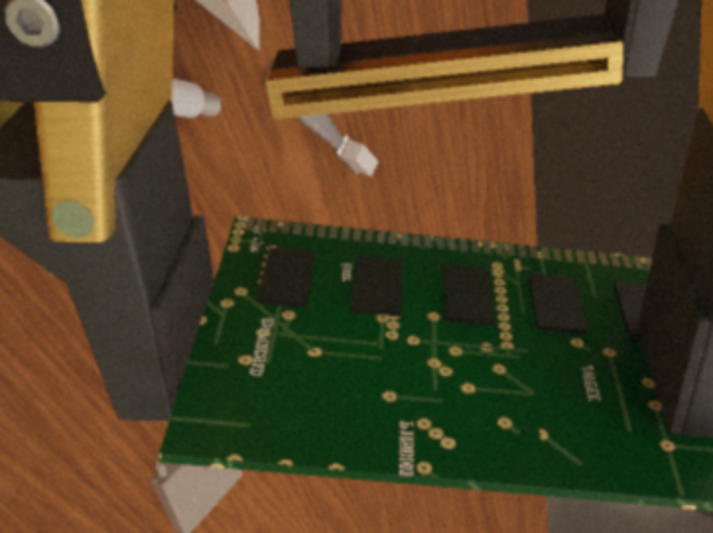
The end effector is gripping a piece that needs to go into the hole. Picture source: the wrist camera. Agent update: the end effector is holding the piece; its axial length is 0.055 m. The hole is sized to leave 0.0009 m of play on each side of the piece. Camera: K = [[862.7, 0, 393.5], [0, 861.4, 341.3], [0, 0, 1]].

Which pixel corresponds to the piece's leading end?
[454, 241]
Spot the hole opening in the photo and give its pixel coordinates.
[443, 81]
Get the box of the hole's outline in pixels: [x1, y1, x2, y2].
[281, 57, 608, 105]
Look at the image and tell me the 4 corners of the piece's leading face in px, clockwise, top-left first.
[244, 216], [660, 257], [658, 265], [244, 224]
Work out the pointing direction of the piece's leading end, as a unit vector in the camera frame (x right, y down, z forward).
[0.02, -0.63, 0.77]
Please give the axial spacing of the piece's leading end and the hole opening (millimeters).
69.9 mm
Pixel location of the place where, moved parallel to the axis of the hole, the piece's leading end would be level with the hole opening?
[439, 91]
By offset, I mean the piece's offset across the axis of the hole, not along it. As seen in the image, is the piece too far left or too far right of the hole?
Too far left
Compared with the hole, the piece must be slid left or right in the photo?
Right
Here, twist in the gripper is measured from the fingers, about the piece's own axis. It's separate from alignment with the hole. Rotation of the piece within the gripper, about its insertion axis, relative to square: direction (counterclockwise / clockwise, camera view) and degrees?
clockwise, 6°
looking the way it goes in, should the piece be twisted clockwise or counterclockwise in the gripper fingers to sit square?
counterclockwise
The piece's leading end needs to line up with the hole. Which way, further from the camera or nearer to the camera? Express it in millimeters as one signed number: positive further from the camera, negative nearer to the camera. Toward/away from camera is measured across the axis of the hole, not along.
-2.2
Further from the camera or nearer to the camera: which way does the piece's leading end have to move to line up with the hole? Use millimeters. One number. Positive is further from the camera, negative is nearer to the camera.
-2.2
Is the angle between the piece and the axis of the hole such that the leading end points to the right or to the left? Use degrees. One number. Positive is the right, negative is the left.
1
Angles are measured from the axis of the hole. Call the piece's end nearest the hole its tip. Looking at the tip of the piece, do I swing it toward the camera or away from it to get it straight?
Away
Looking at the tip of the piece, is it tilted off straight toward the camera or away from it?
Toward
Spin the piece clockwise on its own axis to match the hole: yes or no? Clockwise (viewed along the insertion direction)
No
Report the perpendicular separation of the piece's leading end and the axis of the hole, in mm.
2.4 mm
